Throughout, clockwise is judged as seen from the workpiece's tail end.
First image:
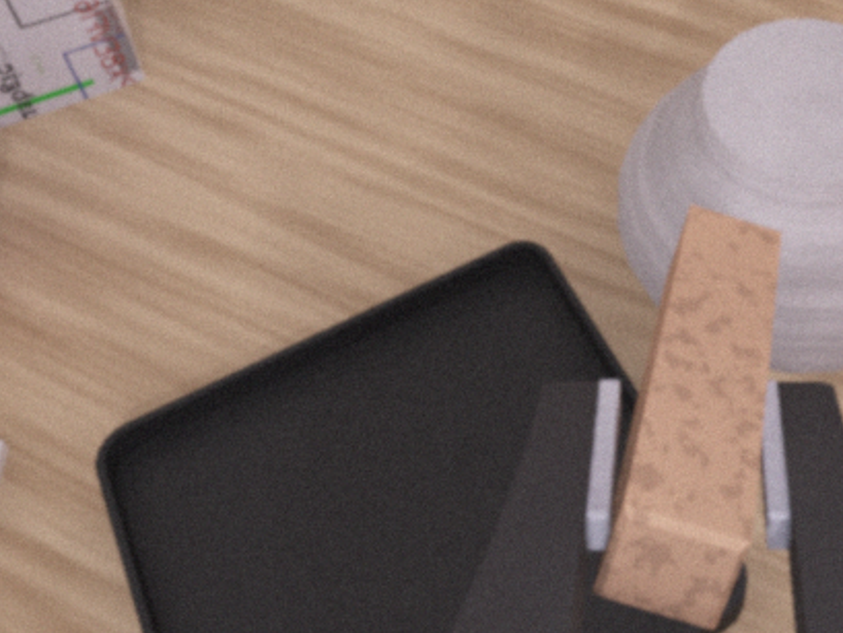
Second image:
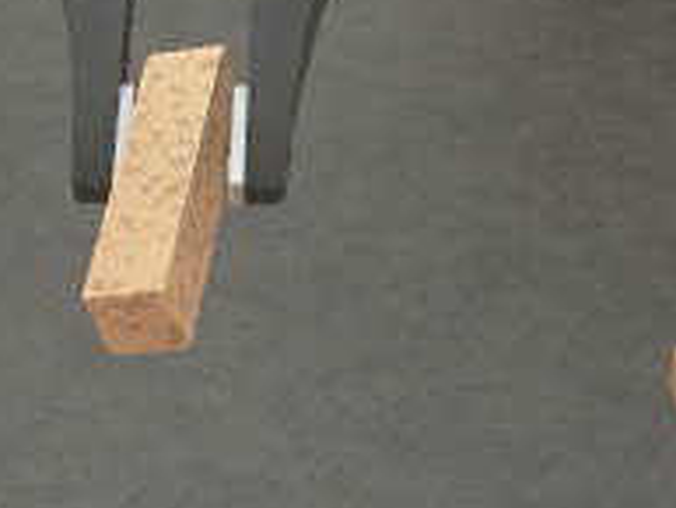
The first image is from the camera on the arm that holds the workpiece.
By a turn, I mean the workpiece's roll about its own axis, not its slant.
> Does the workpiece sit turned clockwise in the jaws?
Yes
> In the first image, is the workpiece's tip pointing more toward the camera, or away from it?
Away
